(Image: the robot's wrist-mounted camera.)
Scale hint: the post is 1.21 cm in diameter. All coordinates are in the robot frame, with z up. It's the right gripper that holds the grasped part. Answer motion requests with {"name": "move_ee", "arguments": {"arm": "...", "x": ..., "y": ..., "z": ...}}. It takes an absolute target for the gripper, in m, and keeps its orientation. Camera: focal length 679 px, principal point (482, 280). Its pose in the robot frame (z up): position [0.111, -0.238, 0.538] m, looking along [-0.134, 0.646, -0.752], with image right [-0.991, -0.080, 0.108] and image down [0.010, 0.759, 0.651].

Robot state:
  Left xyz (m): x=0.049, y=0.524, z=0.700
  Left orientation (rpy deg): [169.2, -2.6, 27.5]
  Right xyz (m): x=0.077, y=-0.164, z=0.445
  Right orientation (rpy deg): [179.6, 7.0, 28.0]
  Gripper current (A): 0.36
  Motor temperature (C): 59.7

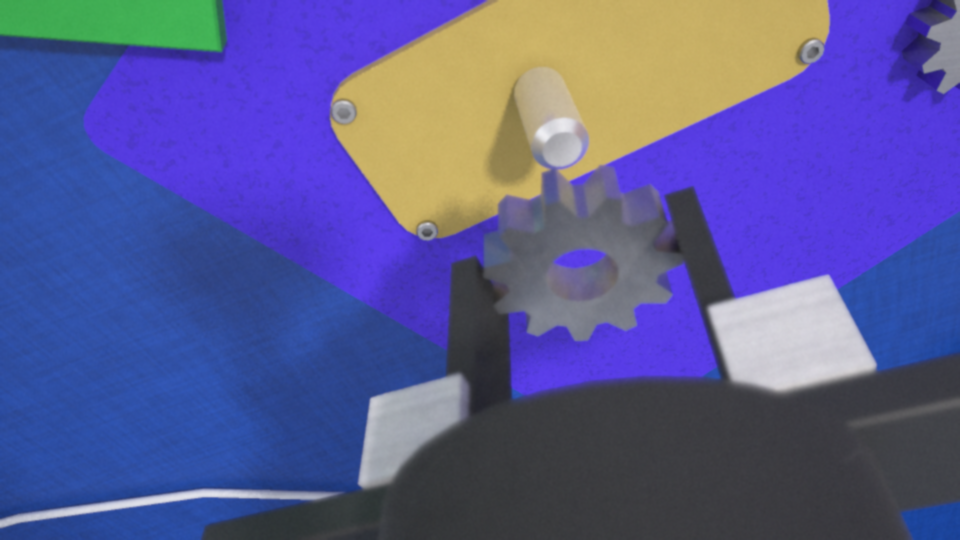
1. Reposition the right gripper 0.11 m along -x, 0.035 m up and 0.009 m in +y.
{"name": "move_ee", "arguments": {"arm": "right", "x": -0.033, "y": -0.155, "z": 0.480}}
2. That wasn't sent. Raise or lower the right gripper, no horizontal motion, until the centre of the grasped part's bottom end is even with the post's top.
{"name": "move_ee", "arguments": {"arm": "right", "x": 0.077, "y": -0.164, "z": 0.419}}
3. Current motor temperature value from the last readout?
59.7 C
